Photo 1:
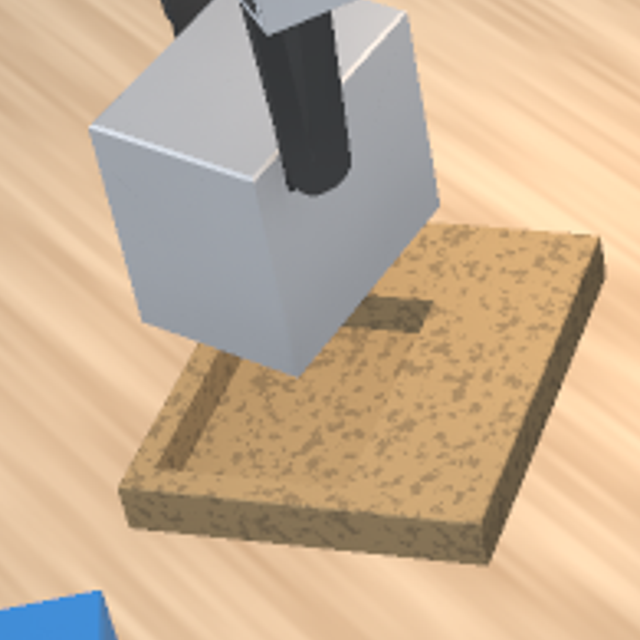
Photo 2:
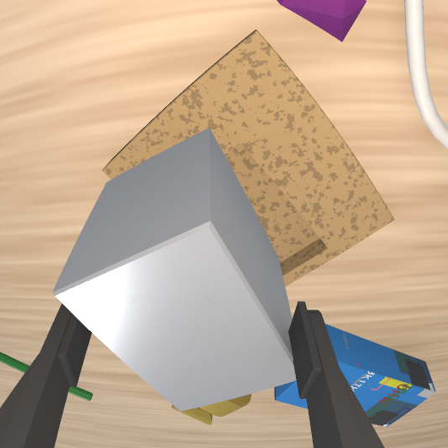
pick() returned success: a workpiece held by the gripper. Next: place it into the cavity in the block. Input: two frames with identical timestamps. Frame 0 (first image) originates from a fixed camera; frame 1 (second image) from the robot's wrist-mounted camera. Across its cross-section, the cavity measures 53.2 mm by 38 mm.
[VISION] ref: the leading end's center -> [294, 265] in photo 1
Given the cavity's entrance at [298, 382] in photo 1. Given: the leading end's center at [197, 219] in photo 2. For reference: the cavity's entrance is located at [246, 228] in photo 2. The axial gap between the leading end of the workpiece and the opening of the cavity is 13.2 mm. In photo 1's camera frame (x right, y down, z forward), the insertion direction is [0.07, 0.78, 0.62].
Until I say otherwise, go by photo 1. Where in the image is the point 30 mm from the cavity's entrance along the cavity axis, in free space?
[269, 262]
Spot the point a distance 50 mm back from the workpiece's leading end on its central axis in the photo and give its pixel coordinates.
[251, 70]
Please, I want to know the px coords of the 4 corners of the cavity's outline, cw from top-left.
[255, 285], [434, 300], [346, 488], [154, 468]
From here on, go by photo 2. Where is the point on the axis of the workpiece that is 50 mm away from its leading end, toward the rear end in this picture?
[191, 342]
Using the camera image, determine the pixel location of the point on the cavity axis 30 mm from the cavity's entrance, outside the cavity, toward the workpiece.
[245, 281]
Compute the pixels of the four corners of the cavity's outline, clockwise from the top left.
[158, 207], [239, 142], [327, 248], [250, 294]
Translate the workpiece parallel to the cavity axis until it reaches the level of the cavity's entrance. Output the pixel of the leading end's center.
[201, 200]
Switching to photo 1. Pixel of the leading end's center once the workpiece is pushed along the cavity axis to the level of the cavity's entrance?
[306, 316]
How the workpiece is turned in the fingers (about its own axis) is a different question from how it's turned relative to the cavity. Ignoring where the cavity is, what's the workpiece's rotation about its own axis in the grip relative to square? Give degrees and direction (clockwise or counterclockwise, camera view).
31° counterclockwise
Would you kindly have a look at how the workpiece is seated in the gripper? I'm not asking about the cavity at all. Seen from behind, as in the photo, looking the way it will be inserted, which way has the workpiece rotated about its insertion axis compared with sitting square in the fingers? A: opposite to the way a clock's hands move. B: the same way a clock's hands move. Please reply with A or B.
A
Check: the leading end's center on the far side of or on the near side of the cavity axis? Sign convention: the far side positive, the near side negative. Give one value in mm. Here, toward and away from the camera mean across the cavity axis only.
19
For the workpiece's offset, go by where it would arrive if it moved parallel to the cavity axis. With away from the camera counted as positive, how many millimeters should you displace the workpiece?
-19 mm
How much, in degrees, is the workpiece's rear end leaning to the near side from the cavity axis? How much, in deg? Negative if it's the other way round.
5
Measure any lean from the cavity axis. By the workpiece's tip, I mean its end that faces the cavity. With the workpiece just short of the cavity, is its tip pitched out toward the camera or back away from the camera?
Back away from the camera
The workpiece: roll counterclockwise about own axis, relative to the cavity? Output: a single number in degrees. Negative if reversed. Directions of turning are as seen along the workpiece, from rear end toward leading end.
-14
